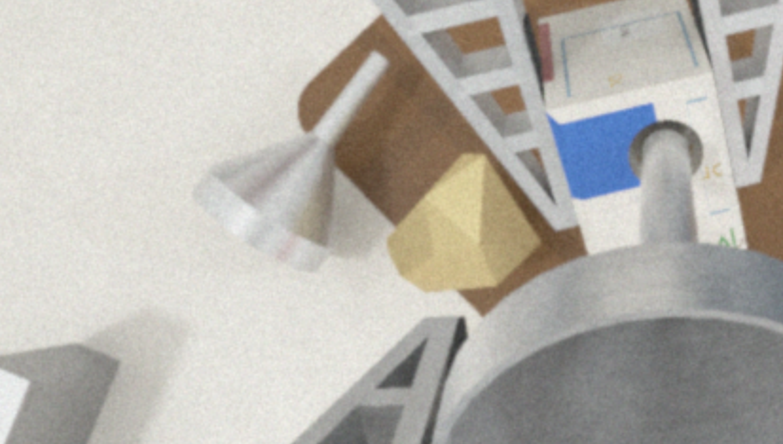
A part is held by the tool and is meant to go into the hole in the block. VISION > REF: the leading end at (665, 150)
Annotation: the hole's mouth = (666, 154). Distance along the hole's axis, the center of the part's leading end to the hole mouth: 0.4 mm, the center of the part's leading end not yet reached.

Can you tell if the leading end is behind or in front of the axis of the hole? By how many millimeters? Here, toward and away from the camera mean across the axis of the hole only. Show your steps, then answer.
Leading end at (665, 150), hole at (666, 154)
Gap along the axis ≈ 0.4 mm
Pushed straight in, it lands at (665, 148)
Its miss has a component of 5.7 px toward the viewer
Scale that way ≈ 6.22 px/mm
Offset = 5.7 / 6.22 = 0.9 mm
Answer: in front, 0.9 mm

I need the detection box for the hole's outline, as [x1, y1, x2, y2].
[628, 120, 703, 187]

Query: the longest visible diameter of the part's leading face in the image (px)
45 px

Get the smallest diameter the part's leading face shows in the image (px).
40 px

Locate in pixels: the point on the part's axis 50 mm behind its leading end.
(672, 370)

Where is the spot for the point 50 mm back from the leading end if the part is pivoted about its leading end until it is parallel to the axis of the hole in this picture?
(721, 366)

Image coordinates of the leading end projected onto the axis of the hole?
(666, 155)

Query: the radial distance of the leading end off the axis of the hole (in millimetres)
0.9 mm
